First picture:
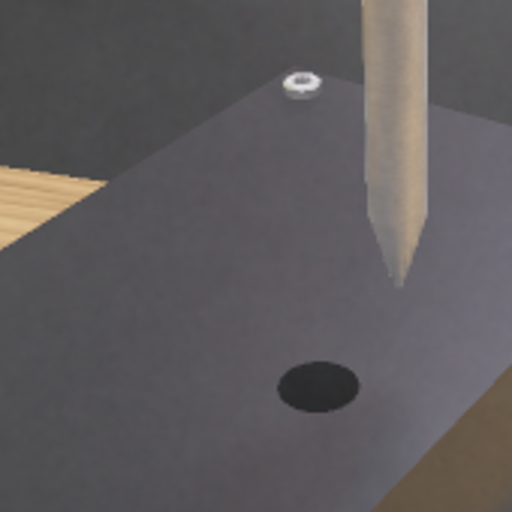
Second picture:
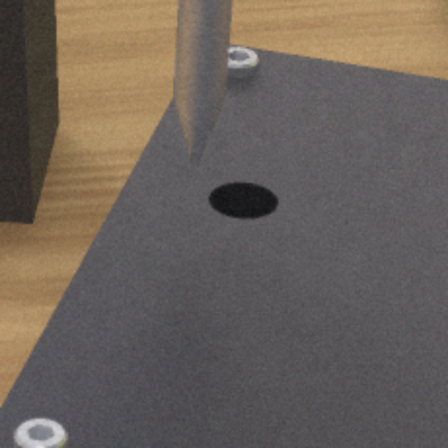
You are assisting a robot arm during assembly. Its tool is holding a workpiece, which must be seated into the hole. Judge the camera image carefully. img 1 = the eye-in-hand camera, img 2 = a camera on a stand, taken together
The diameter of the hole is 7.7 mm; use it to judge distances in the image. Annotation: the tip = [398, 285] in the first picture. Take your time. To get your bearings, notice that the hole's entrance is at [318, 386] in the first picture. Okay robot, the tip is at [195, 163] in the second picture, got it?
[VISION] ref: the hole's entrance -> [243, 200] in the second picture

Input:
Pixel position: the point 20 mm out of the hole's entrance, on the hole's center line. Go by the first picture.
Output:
[309, 203]
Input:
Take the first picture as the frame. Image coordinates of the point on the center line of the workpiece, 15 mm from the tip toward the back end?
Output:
[396, 144]
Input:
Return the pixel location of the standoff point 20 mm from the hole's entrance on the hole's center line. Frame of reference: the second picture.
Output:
[256, 35]
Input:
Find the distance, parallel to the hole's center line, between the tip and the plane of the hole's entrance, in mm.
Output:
8.3 mm
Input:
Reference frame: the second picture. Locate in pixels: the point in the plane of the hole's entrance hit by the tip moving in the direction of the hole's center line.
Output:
[190, 230]
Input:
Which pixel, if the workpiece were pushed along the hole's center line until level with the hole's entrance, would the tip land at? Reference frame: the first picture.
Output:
[399, 357]
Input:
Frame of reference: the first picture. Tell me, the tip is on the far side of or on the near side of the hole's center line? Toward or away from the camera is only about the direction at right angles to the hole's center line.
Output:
far side
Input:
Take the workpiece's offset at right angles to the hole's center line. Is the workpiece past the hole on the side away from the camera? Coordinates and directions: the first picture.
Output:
Yes
